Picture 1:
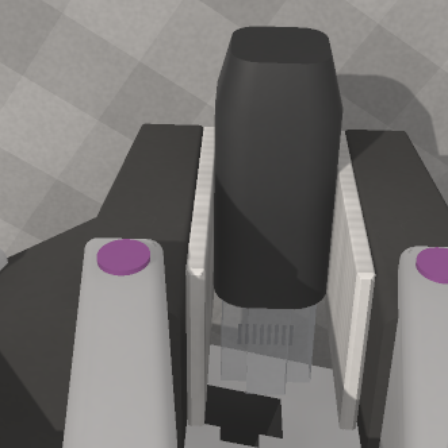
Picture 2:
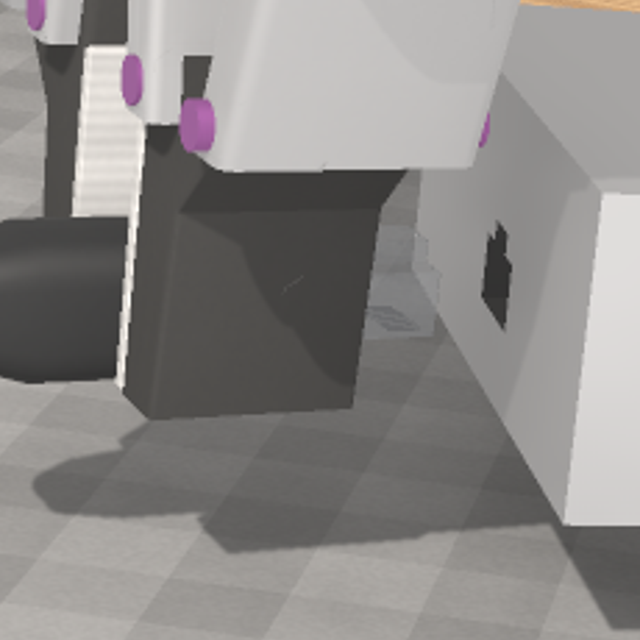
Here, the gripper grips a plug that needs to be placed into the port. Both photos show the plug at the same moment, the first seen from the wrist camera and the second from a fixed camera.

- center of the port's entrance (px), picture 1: [239, 410]
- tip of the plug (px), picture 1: [265, 364]
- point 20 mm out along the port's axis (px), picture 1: [282, 299]
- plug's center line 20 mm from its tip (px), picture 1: [271, 242]
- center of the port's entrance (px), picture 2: [496, 281]
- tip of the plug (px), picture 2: [414, 285]
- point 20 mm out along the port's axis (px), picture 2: [294, 272]
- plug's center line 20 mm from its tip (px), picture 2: [222, 293]
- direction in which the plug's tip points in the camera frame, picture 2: [0.85, -0.02, 0.53]
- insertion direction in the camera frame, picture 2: [0.95, 0.05, 0.32]
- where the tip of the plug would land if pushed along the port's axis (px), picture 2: [492, 289]
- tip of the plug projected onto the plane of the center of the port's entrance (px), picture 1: [249, 405]
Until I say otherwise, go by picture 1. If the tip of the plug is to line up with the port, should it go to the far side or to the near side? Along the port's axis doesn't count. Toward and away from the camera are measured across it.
near side
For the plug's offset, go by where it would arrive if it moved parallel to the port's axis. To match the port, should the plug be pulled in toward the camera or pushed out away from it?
Pulled in
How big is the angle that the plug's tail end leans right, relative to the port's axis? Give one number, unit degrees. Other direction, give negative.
-14
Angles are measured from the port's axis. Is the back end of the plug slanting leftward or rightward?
It slants leftward.
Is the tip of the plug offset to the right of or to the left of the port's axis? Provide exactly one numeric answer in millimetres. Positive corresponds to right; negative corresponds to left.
0.9
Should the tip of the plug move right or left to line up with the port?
left
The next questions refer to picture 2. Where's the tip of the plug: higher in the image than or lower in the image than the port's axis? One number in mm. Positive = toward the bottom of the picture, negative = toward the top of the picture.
0.8
